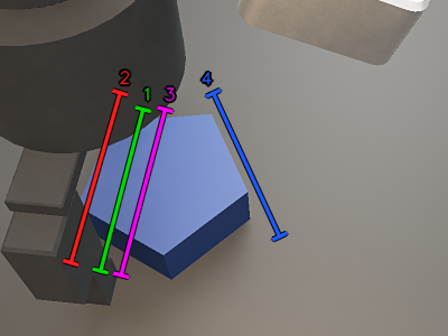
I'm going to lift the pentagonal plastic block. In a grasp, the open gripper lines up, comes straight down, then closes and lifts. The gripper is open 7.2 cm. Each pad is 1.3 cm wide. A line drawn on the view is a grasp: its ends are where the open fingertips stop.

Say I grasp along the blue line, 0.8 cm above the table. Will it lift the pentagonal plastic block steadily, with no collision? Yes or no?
No
